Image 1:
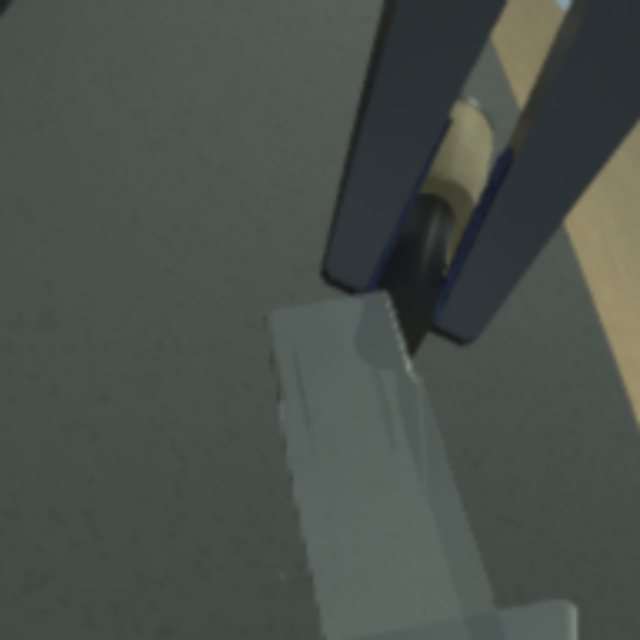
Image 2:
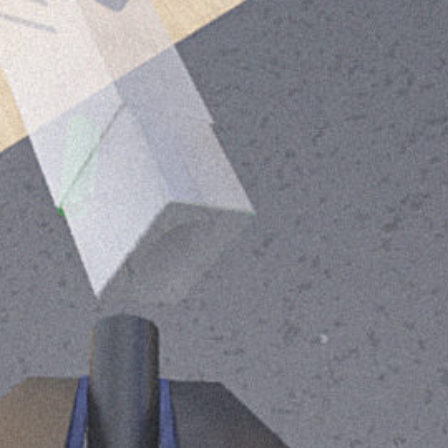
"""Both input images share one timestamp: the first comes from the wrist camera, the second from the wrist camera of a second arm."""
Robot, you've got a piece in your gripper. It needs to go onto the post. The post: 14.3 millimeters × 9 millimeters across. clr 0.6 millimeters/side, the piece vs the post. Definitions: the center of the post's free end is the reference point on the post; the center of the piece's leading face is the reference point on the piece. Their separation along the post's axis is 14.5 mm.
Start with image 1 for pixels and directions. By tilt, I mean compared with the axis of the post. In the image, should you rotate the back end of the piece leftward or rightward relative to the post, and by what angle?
Leftward, 19°

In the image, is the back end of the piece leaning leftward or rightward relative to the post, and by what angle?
Rightward, 19°
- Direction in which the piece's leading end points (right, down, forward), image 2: [0.32, 0.82, -0.47]

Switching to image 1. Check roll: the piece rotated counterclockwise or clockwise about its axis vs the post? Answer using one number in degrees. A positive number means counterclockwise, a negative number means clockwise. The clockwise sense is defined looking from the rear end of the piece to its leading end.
29

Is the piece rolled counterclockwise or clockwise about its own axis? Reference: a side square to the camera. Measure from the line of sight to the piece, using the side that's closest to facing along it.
Clockwise
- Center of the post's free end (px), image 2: [124, 343]
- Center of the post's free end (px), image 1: [393, 329]
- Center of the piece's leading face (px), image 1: [333, 362]
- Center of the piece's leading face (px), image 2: [175, 257]
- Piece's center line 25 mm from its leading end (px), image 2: [120, 135]
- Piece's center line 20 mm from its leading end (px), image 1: [359, 464]
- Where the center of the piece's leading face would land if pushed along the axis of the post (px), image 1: [349, 309]

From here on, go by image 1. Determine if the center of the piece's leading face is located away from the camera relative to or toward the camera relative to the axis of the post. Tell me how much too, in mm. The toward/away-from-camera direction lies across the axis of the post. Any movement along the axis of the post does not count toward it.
Toward, 1.6 mm

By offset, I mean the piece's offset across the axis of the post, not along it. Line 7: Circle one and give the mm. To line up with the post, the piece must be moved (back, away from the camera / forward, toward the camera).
Back, away from the camera, 1.6 mm

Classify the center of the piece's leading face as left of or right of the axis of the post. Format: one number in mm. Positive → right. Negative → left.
-6.7

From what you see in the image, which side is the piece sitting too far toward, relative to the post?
The left
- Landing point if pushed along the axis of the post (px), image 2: [176, 344]
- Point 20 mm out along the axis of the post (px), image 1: [374, 406]
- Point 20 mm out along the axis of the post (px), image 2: [127, 227]

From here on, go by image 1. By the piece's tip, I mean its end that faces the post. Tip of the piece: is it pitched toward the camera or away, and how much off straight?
Toward, 4°

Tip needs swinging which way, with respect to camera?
Away from the camera.
